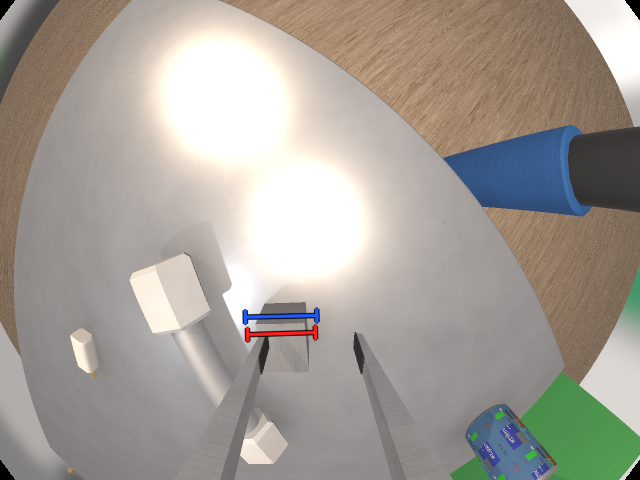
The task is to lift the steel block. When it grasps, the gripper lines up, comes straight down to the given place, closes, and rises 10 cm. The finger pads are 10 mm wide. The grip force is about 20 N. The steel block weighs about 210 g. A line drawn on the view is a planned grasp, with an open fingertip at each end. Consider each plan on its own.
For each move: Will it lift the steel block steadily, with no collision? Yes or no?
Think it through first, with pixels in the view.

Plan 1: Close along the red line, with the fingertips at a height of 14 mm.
Open fingertips: (247, 334) and (315, 332)
Way in: clear.
The fingers overlap it by 14 mm from their tips.
Width at the pads: 26 mm
Once gripped, the pads press on it head-on.
Weight: about 210 g
Center of mass: (285, 337), 2 mm horizontally from the middle of where it's gripped
The pads can hold that.
Answer: Yes

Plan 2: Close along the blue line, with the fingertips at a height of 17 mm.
Open fingertips: (245, 317) and (316, 315)
Way in: clear.
The fingers overlap it by 11 mm from their tips.
Width at the pads: 26 mm
Once gripped, the pads press on it head-on.
Weight: about 210 g
Center of mass: (285, 337), 16 mm horizontally from the middle of where it's gripped
The pads can hold that.
Answer: Yes
